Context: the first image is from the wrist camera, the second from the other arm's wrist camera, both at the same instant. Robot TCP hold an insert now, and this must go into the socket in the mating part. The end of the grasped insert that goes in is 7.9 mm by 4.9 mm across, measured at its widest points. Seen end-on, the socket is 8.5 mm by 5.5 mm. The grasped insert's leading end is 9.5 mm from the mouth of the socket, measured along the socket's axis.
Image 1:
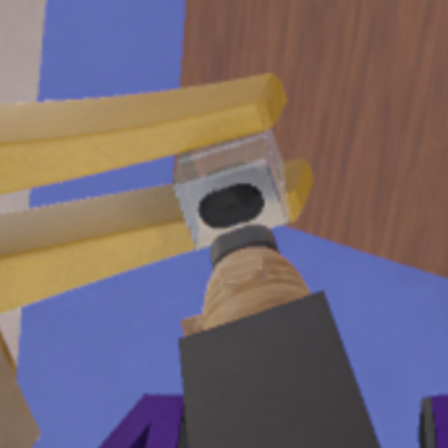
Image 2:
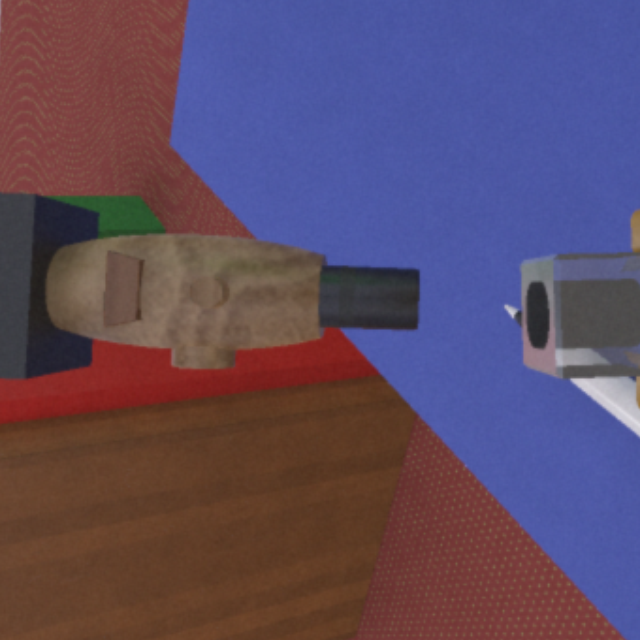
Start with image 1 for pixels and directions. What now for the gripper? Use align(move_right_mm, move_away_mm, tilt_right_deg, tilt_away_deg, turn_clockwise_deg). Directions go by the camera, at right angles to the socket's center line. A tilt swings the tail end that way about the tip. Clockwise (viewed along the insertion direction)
align(-1.4, -1.1, -6, -2, 0)

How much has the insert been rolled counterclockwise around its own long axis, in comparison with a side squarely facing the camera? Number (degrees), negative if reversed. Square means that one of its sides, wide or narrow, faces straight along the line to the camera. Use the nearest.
6

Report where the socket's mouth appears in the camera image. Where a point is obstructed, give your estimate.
(231, 206)

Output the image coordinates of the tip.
(242, 245)

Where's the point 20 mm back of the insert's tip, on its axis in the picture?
(262, 328)

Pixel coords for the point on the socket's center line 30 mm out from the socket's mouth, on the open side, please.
(227, 317)

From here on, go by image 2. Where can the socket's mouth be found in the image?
(537, 314)

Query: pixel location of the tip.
(418, 299)

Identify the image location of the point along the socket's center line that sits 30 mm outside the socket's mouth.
(155, 325)

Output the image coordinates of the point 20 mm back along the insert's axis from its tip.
(168, 291)

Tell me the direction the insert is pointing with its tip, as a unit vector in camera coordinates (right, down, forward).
[1.00, 0.04, 0.04]

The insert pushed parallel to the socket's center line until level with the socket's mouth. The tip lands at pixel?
(533, 296)

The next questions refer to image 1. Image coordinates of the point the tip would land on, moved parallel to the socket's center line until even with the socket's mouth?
(242, 214)

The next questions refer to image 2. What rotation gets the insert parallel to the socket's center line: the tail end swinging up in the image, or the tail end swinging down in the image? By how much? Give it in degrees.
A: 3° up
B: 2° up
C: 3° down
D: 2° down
C

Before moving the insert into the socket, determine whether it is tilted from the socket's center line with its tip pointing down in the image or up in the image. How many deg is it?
down, 3°

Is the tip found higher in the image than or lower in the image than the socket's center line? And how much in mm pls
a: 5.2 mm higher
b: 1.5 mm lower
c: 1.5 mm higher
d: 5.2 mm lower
c

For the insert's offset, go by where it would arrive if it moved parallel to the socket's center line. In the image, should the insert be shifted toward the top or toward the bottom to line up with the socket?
Toward the bottom
